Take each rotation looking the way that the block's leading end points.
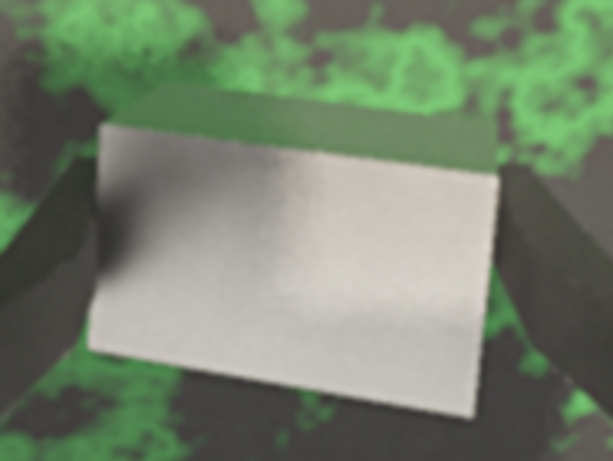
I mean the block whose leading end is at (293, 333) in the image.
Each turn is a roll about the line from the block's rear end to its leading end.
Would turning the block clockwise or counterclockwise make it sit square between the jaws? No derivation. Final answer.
counterclockwise
